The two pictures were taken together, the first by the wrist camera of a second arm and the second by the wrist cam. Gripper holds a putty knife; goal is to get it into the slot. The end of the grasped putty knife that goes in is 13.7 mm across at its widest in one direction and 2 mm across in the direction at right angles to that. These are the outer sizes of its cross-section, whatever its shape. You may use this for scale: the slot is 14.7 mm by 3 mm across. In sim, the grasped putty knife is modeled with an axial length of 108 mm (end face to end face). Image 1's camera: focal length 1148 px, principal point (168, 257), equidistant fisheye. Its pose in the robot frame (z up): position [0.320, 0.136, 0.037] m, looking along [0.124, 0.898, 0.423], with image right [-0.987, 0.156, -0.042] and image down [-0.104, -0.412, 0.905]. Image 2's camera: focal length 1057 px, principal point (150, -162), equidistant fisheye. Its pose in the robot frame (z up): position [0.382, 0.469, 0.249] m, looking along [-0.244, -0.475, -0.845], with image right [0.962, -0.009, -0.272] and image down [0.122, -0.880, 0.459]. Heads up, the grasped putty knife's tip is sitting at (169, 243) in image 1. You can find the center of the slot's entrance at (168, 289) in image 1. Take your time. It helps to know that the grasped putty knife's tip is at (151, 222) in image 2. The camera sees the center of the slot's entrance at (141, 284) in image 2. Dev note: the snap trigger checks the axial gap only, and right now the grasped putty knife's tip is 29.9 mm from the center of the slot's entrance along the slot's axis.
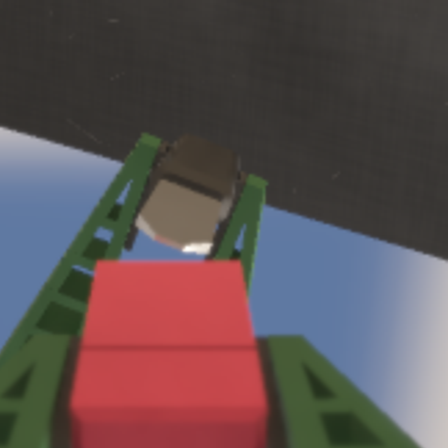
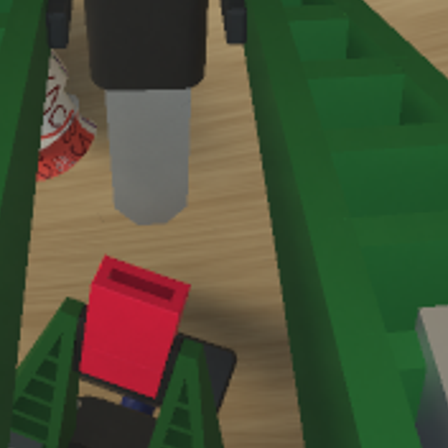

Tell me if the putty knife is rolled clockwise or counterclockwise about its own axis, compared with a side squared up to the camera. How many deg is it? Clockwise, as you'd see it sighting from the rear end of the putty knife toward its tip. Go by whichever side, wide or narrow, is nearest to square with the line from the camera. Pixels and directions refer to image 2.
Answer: 0°
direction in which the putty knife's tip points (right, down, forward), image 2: [0.01, 0.75, 0.66]
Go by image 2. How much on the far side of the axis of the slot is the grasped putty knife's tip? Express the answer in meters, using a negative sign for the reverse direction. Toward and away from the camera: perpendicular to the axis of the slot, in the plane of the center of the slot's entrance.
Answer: -0.0026
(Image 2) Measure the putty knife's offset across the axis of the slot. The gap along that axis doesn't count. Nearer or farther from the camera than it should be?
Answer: nearer
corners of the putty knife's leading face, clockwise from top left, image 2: (137, 220), (164, 219), (165, 224), (137, 224)
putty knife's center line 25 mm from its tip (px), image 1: (181, 216)
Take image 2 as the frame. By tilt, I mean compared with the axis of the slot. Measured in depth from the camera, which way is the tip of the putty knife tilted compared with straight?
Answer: Away from the camera
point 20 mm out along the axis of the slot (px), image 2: (151, 237)
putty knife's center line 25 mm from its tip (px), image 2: (149, 155)
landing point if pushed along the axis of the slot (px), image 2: (136, 293)
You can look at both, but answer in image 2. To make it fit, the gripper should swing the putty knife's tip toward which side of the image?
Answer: Left
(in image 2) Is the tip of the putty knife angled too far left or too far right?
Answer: Too far right
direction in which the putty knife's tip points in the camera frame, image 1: [-0.09, 0.22, -0.97]
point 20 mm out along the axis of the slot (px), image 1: (168, 245)
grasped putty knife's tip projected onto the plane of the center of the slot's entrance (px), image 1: (169, 306)
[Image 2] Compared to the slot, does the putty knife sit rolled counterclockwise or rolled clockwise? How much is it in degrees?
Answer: 20° counterclockwise
